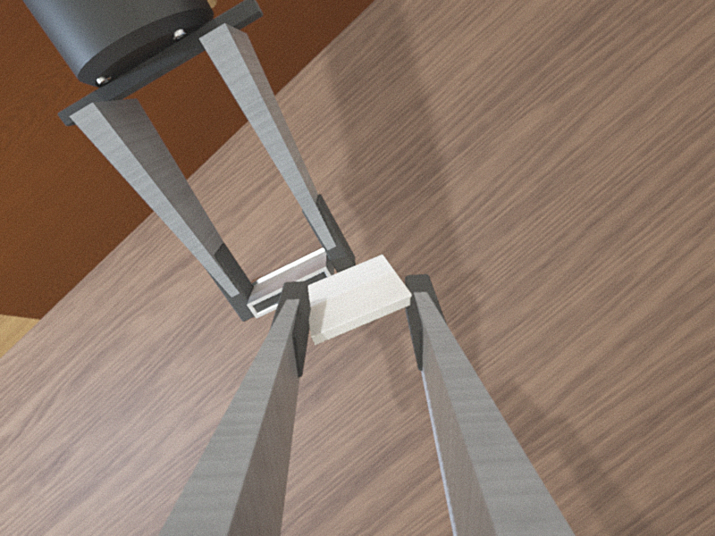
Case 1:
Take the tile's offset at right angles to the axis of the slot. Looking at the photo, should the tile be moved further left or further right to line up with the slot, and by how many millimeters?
Further left, 23.9 mm

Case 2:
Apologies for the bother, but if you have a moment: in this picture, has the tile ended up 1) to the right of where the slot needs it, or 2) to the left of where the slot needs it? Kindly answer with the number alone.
1

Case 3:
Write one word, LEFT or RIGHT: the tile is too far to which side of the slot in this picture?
RIGHT

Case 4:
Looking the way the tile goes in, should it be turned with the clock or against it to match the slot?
Against it

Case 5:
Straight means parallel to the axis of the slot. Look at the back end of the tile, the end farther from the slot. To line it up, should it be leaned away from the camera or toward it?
Away

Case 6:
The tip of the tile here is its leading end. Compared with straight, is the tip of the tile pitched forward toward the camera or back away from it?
The tip is pitched back away from the camera.

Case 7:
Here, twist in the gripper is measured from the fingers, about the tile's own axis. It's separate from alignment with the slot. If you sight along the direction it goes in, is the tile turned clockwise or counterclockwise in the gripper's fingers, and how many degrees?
Counterclockwise, 18 degrees

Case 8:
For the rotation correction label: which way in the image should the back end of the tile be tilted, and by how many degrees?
Left, 6°

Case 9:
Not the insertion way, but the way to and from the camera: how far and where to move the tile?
15.1 mm farther from the camera

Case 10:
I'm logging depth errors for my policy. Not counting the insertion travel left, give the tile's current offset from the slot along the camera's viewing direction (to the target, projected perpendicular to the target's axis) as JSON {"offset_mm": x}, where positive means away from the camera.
{"offset_mm": -15.1}
